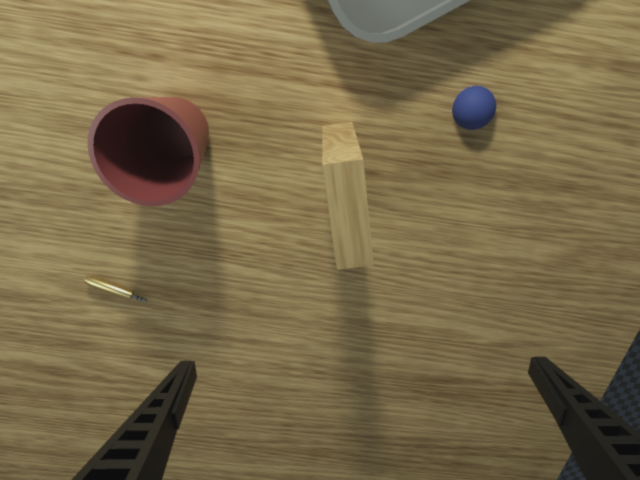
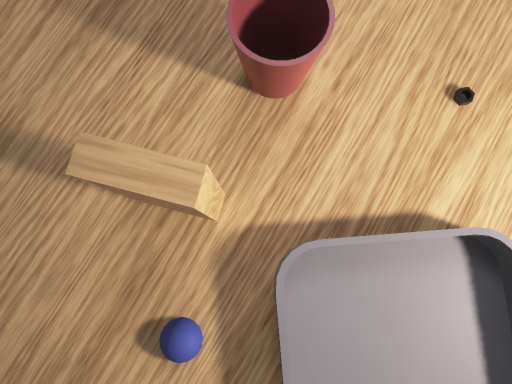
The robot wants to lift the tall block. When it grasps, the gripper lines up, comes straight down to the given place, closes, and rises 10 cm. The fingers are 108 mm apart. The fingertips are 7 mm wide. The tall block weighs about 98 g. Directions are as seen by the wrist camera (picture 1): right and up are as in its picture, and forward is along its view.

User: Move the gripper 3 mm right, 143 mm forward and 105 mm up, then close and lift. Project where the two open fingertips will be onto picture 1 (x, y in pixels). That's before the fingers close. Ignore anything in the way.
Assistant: (262, 141) and (431, 138)

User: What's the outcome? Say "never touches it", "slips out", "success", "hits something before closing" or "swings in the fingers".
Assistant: success
